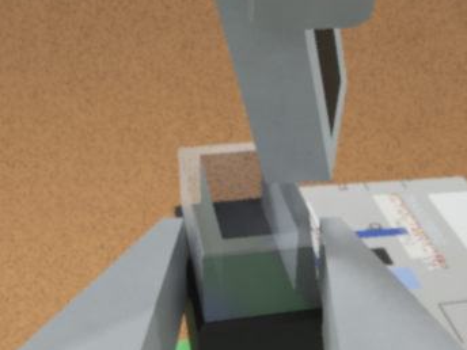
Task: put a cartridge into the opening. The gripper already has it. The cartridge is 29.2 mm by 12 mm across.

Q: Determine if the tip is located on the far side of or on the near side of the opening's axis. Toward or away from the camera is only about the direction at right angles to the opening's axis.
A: far side

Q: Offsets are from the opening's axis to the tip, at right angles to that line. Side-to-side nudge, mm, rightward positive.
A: -11.9 mm

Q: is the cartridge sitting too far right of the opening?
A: yes

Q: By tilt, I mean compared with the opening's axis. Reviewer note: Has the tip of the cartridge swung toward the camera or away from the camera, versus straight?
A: The tip has swung 13° away from the camera.

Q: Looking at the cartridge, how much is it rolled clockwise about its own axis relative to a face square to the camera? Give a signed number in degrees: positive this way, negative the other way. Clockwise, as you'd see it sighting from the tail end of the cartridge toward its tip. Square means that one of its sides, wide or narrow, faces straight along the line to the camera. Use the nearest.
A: 15

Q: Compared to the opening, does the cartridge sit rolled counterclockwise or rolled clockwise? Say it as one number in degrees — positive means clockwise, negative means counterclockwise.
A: 23

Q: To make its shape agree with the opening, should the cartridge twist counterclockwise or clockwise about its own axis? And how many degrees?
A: 23 degrees counterclockwise

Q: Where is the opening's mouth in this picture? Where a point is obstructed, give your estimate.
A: (244, 189)

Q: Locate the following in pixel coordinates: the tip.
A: (308, 130)

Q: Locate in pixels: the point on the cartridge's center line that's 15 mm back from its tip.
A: (296, 65)

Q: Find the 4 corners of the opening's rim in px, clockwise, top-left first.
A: (199, 154), (262, 149), (298, 231), (222, 239)

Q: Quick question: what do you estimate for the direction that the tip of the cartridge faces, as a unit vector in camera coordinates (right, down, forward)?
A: [0.19, 0.68, 0.71]

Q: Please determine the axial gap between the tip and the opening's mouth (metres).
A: 0.0083

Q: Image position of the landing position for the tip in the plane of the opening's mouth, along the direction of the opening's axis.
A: (306, 168)

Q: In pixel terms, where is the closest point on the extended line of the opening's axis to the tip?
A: (244, 150)
